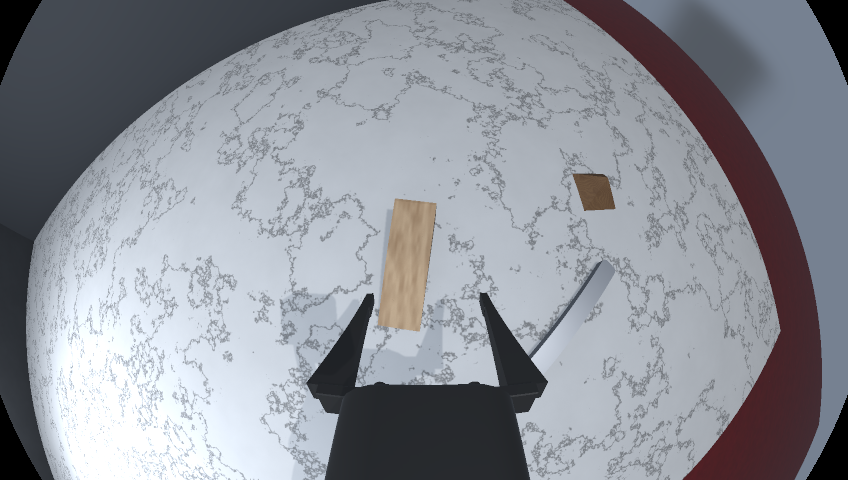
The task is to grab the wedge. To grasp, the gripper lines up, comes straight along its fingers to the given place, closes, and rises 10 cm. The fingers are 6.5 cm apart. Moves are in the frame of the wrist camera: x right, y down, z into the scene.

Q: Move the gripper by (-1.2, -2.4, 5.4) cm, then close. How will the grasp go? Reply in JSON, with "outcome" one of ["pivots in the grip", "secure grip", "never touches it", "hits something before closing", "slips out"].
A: {"outcome": "never touches it"}

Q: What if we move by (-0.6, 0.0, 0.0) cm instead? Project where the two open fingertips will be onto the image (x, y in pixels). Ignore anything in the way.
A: (365, 297) and (470, 297)
